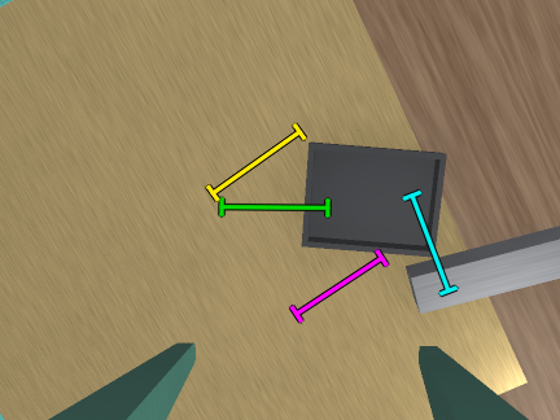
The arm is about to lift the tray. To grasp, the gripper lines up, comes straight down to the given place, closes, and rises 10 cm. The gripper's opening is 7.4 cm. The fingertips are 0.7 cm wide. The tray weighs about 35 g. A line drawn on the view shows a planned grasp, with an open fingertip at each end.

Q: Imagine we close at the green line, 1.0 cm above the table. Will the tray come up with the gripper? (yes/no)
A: yes
